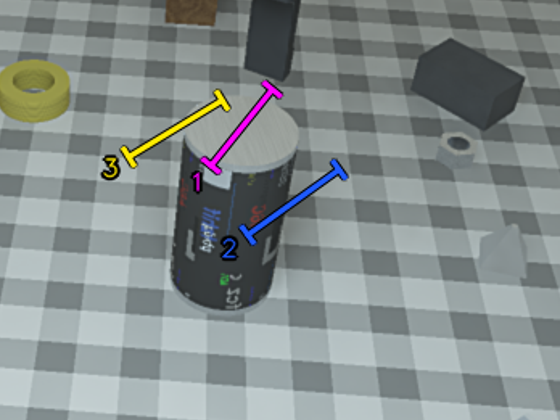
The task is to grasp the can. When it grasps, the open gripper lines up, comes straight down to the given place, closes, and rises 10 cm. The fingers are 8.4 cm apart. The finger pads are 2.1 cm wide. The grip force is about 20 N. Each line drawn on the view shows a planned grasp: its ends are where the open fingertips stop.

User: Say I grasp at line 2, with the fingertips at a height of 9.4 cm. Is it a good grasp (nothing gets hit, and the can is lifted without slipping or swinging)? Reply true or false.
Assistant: false
